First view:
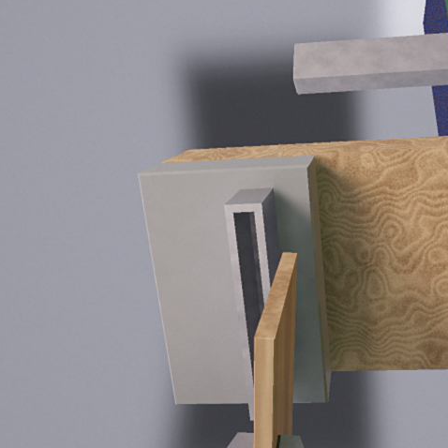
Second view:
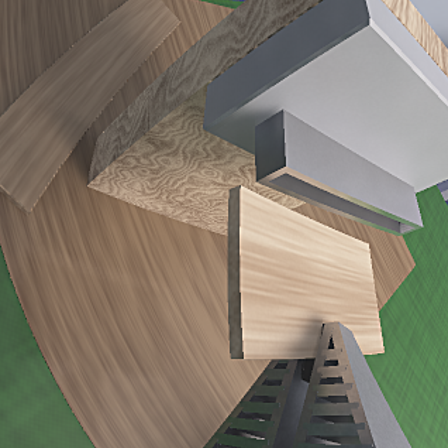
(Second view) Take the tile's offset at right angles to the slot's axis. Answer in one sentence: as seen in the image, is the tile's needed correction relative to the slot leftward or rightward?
Its needed correction is rightward.
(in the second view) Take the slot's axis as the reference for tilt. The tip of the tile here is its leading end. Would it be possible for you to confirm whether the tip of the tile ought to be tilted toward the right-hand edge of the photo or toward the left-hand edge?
It ought to be tilted toward the left-hand edge.
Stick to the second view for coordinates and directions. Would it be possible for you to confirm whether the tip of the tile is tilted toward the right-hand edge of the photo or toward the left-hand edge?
It is tilted toward the right-hand edge.
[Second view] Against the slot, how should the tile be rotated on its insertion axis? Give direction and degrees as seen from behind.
Anticlockwise 6°
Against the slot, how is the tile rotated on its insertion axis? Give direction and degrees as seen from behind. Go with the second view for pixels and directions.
Clockwise 6°
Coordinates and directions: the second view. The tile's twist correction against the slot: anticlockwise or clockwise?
The twist correction is anticlockwise.
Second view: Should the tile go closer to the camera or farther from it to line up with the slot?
Farther
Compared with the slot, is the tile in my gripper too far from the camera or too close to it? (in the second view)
It's too close to the camera.
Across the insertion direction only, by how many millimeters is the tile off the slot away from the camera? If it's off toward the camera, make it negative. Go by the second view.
-2 mm
